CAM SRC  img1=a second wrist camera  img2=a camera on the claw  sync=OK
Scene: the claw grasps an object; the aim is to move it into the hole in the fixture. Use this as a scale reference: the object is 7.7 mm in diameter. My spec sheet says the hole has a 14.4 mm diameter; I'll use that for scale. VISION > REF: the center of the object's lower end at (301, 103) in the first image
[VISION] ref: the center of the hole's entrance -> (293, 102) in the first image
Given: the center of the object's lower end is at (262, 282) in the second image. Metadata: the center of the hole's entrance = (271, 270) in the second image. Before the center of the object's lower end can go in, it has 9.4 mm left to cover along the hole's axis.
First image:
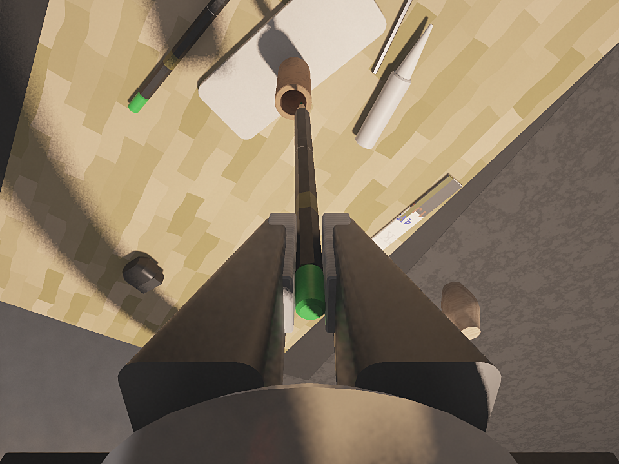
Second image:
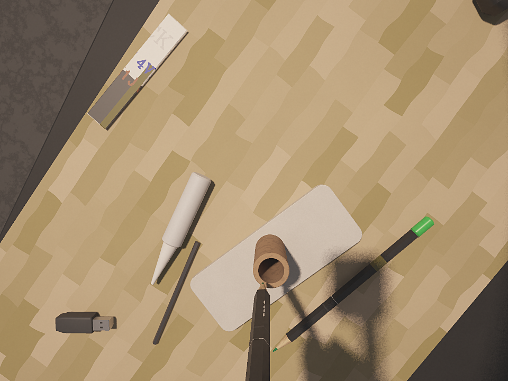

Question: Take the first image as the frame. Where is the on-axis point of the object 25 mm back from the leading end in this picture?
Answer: (302, 121)

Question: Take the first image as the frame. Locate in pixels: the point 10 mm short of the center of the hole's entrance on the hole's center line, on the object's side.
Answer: (293, 110)

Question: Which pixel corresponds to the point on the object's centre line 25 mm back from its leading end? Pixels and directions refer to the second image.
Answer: (261, 304)

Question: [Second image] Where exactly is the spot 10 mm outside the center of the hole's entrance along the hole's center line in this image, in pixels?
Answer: (271, 277)

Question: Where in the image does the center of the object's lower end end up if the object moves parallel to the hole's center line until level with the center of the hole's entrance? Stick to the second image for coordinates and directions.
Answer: (262, 276)

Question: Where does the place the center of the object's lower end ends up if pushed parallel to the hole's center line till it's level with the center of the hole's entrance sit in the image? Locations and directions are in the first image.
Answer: (301, 96)

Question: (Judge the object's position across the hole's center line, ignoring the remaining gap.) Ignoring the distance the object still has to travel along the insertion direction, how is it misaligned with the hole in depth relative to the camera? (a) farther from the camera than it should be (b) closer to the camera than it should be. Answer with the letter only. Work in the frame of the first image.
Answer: b

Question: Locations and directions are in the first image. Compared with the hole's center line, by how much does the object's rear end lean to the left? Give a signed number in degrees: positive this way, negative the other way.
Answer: -1

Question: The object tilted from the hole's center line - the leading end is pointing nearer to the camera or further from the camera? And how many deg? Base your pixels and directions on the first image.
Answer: Further, 2 degrees

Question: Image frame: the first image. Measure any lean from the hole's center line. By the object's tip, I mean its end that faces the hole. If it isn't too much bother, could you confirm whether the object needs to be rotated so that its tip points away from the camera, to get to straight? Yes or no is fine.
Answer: No

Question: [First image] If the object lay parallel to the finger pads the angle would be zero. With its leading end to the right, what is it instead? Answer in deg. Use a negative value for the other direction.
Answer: -2

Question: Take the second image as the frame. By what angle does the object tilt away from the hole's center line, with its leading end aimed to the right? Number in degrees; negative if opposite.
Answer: 1
